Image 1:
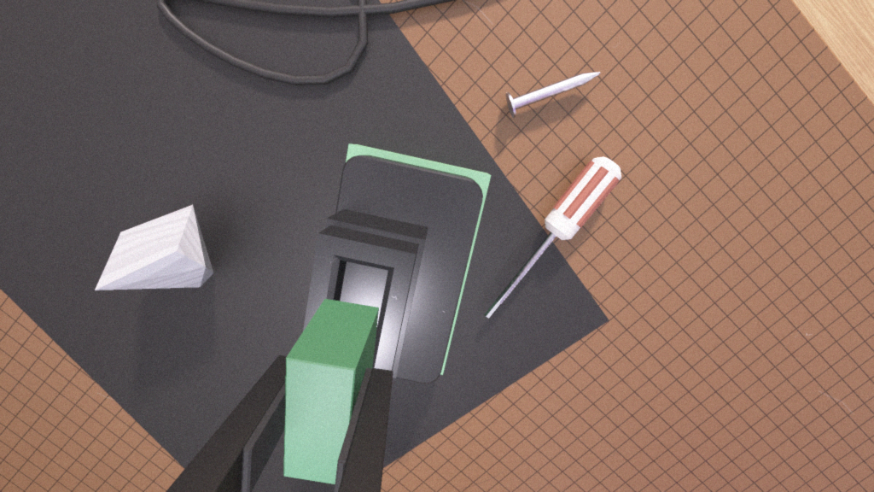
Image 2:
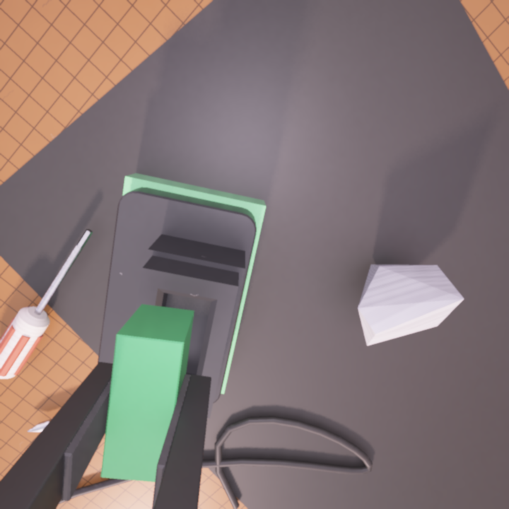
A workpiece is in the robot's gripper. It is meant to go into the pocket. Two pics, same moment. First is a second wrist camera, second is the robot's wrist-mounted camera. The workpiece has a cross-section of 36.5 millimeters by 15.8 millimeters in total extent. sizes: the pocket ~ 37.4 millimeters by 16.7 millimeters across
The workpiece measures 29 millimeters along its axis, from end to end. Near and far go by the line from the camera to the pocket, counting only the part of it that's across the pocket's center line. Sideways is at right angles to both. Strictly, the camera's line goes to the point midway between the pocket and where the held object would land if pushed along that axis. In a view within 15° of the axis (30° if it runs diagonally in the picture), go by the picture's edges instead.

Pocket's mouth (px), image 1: (353, 317)
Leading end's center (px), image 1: (347, 355)
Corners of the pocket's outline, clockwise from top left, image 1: (338, 261), (387, 272), (368, 370), (321, 361)
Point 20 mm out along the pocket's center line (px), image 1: (339, 344)
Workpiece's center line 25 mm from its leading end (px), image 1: (321, 415)
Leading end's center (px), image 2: (161, 364)
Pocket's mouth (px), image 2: (177, 347)
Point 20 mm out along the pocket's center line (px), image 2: (167, 378)
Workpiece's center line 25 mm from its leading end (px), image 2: (144, 403)
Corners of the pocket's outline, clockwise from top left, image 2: (162, 294), (210, 303), (192, 396), (147, 388)
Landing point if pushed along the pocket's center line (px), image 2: (171, 336)
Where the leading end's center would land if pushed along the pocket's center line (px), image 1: (360, 329)
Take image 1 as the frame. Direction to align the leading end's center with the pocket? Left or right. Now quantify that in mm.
Left, 3.8 mm
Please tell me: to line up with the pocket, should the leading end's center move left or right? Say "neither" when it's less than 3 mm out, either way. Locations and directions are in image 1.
Left
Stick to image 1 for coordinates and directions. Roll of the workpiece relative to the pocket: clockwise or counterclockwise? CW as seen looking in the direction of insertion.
Counterclockwise
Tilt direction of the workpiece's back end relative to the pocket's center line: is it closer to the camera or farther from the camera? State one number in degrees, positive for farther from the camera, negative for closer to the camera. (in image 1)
8
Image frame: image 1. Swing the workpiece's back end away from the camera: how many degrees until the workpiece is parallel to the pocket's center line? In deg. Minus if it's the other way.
-8
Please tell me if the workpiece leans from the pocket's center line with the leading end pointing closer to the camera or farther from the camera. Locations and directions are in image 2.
Farther
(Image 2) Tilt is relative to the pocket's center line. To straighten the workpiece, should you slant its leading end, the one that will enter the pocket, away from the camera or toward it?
toward
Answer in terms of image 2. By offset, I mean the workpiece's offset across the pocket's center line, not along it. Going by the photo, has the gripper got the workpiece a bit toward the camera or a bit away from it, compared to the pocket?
A bit toward the camera, 3.3 mm.
